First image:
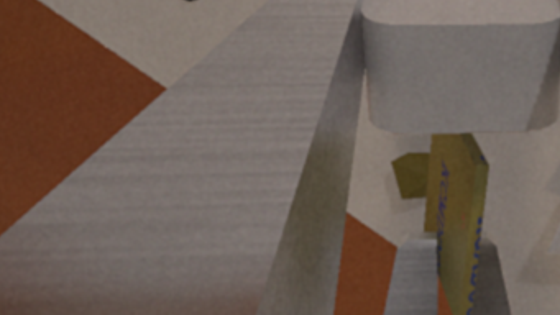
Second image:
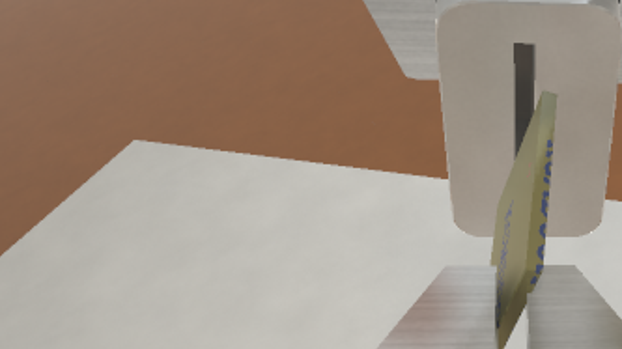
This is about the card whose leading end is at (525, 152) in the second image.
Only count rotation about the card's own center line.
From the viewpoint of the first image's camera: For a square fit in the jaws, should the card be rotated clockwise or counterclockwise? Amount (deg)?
Clockwise, 16 degrees

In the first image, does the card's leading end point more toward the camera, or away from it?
Toward
